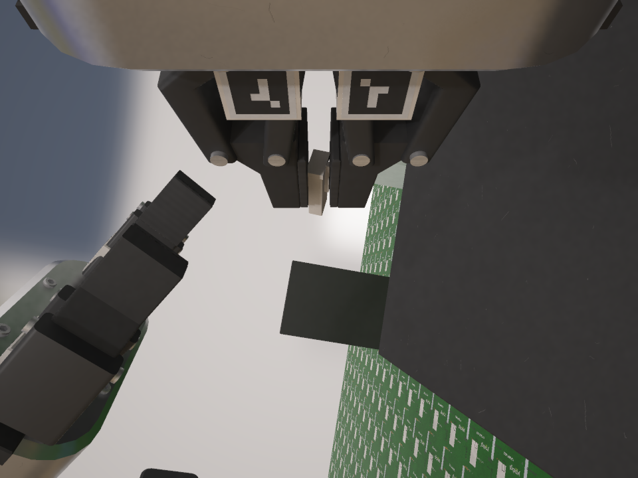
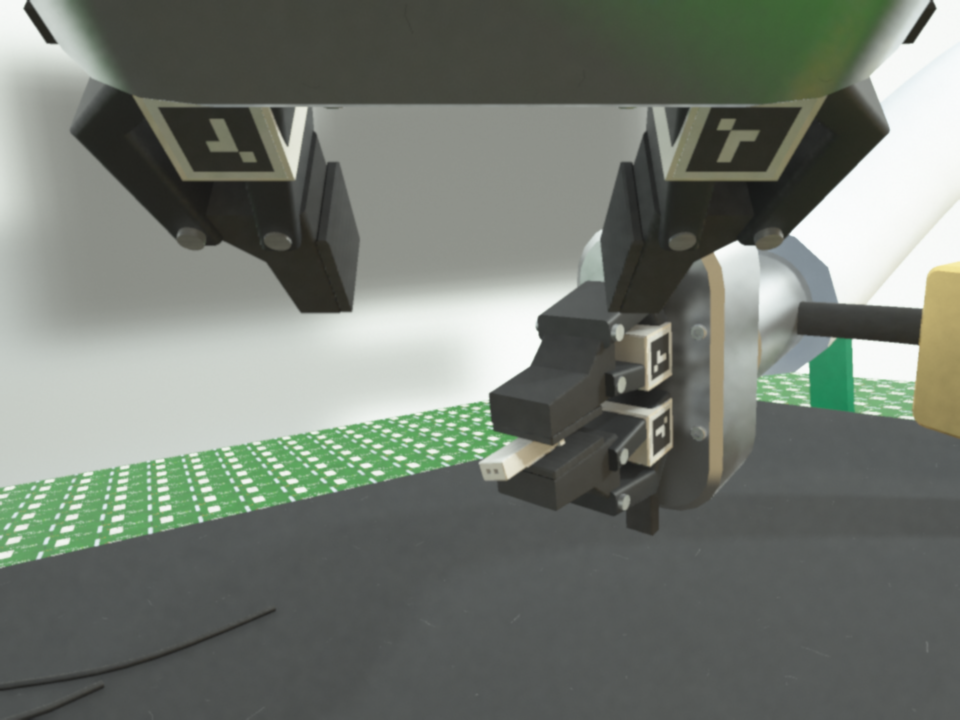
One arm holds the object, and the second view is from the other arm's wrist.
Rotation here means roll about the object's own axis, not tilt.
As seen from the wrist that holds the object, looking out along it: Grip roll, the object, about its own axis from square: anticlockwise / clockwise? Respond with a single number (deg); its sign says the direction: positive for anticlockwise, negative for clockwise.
-14
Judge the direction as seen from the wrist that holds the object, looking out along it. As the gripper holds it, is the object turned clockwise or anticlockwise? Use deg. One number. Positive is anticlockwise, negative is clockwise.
-14
